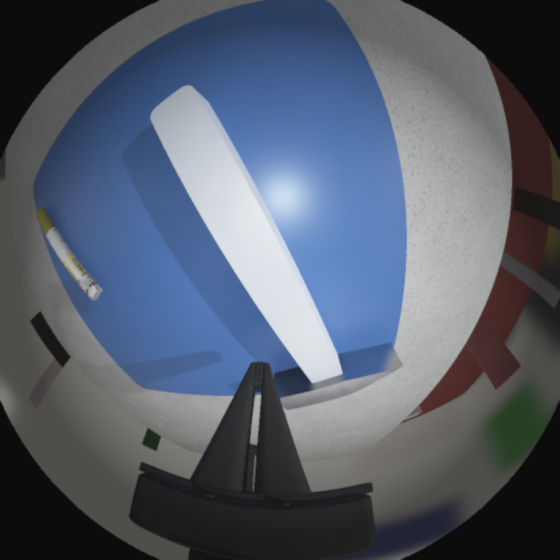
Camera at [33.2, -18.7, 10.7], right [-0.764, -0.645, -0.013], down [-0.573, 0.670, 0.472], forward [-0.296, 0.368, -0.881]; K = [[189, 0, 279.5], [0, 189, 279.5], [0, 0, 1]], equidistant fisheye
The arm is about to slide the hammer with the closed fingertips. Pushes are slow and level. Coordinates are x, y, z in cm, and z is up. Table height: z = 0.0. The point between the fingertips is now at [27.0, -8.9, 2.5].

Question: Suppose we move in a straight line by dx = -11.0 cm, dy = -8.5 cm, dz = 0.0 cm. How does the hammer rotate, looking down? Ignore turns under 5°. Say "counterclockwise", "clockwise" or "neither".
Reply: neither
